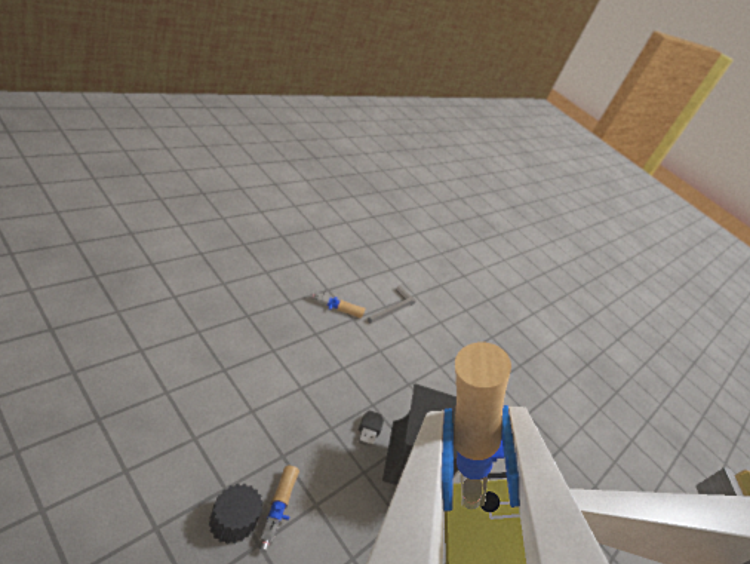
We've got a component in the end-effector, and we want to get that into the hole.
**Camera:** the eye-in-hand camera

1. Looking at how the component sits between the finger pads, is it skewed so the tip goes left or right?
left
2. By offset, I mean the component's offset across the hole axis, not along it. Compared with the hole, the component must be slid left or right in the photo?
Right
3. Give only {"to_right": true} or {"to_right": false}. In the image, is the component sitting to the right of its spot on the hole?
{"to_right": false}
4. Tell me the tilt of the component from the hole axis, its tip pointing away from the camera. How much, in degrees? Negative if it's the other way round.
0
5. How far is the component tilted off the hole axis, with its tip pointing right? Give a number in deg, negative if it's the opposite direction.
-4
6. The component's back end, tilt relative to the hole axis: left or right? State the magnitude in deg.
right, 4 degrees
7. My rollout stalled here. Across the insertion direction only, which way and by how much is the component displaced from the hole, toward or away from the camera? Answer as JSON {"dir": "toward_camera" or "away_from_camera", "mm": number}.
{"dir": "toward_camera", "mm": 3.0}
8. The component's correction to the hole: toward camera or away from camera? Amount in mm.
Away from camera, 3.0 mm.
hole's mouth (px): [489, 501]
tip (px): [471, 500]
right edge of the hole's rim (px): [499, 501]
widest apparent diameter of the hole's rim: 20 px
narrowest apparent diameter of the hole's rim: 19 px
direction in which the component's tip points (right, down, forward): [-0.04, 0.79, 0.61]
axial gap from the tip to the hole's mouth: 7.4 mm
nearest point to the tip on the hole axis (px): [489, 488]
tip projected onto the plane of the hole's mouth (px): [472, 513]
